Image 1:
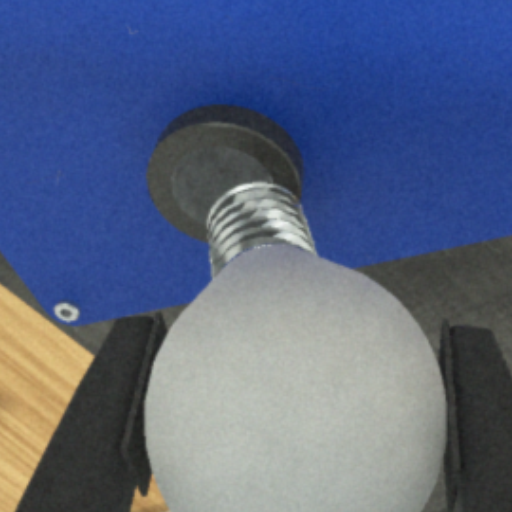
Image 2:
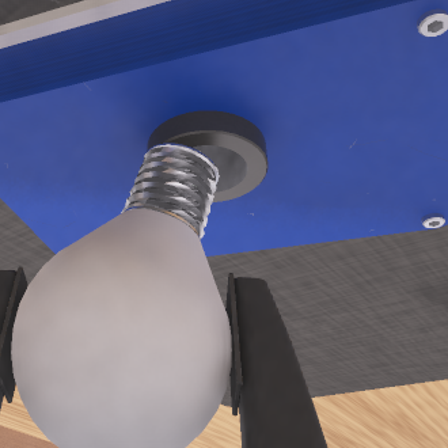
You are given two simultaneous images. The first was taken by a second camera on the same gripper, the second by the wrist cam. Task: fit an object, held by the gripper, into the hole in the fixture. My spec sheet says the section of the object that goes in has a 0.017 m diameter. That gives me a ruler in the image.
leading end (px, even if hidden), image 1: (254, 219)
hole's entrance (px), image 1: (223, 189)
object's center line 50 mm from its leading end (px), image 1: (313, 488)
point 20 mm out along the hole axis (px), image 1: (200, 273)
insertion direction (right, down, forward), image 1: [0.10, -0.54, 0.84]
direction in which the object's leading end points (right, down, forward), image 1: [-0.18, -0.50, 0.85]
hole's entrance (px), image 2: (206, 170)
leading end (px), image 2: (182, 166)
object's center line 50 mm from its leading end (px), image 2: (99, 406)
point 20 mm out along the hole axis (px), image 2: (209, 251)
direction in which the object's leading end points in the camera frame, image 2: [0.34, -0.74, 0.58]
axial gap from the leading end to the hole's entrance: 2.2 mm
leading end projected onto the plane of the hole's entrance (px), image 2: (182, 157)
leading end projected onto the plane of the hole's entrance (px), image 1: (256, 210)
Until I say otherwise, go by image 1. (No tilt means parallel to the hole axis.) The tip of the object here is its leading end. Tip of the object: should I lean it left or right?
Right.
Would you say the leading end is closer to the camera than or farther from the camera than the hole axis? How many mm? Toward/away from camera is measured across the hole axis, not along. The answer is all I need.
farther, 2.9 mm
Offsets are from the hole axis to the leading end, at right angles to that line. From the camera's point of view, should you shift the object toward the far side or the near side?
The near side
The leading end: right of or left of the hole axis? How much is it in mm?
right, 6.4 mm
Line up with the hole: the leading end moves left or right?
left
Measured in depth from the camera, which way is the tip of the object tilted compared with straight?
Away from the camera
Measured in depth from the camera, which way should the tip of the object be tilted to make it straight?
Toward the camera
